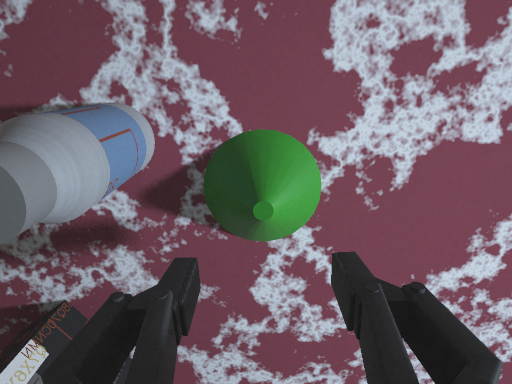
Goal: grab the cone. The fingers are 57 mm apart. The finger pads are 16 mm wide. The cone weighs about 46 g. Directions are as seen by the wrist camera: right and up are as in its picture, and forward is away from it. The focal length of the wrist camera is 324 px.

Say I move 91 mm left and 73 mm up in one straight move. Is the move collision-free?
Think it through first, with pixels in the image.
Path of the gripper's tip: (265, 270) to (53, 100)
Height above the table: 61 mm to 37 mm
After 36 mm, a finger hits the bottle at (73, 217).
Answer: No
